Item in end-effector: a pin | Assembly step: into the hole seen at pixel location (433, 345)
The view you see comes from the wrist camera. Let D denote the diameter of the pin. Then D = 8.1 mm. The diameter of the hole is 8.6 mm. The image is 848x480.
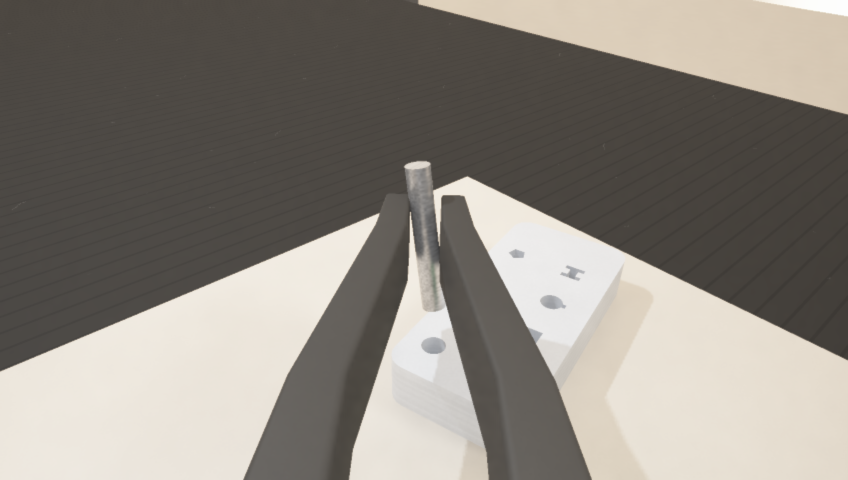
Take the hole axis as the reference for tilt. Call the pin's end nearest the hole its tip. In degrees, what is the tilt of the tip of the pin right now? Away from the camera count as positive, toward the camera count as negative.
-9°

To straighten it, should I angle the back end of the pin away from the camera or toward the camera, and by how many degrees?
Toward the camera, 9 degrees

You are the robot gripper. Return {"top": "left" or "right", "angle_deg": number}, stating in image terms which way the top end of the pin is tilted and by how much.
{"top": "left", "angle_deg": 8}

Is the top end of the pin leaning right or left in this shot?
Left.

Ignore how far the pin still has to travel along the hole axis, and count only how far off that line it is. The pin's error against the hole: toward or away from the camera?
Away

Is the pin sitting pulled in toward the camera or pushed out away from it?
Pushed out away from the camera, 8.0 mm.
